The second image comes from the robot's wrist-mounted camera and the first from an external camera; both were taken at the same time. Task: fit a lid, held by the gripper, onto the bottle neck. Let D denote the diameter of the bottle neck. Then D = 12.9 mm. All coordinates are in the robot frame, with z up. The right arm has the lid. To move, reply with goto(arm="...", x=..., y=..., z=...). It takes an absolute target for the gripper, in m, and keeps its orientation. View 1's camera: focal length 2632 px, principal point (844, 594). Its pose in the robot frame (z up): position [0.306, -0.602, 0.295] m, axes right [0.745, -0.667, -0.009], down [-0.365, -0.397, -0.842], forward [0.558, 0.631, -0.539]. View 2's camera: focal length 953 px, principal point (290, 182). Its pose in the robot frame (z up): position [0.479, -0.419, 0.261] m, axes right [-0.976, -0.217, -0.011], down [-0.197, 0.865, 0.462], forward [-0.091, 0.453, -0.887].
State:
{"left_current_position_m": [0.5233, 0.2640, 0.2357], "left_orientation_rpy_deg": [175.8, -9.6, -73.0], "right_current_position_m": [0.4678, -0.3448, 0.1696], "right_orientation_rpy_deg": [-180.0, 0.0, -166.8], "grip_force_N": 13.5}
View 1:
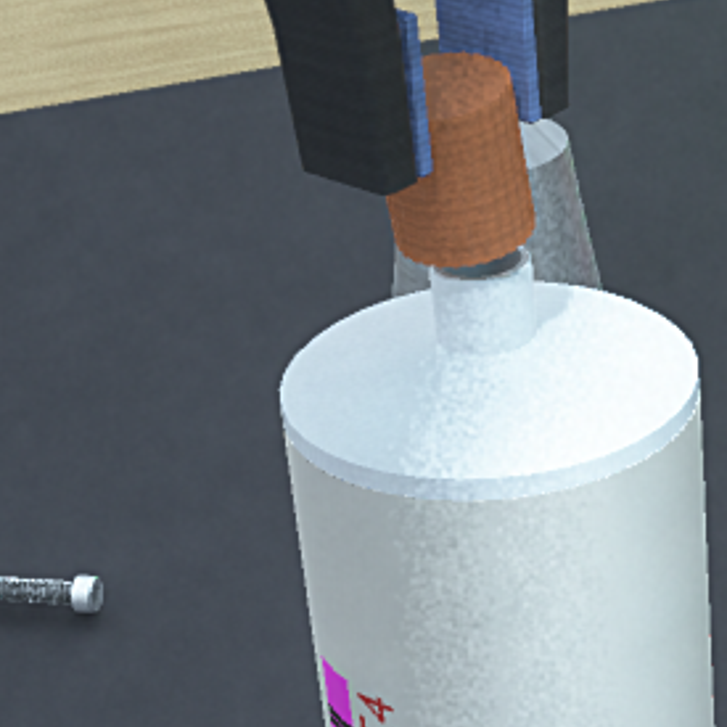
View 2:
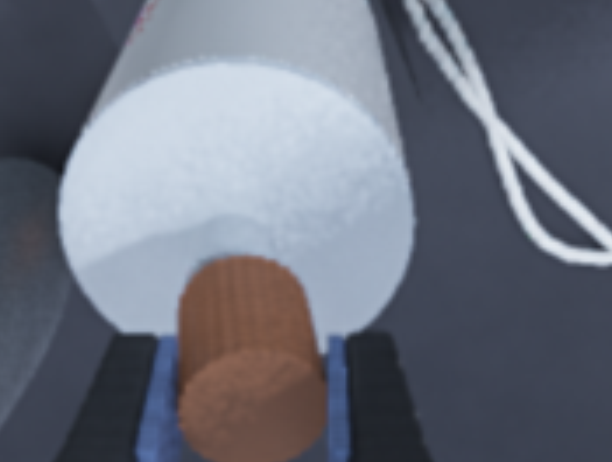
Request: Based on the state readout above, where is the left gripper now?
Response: [0.5233, 0.2640, 0.2357]
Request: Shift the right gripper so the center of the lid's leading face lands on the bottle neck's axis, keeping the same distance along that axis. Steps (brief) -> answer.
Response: Now at [0.4678, -0.3448, 0.1696]
Move by [0.0020, 0.0006, 0.0000]
x: 0.4678 + 0.0020 = 0.4698
y: -0.3448 + 0.0006 = -0.3442
z: 0.1696 + 0.0000 = 0.1696
=> goto(arm="right", x=0.4698, y=-0.3442, z=0.1696)
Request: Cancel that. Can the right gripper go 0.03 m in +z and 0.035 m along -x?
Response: goto(arm="right", x=0.4328, y=-0.3448, z=0.1996)
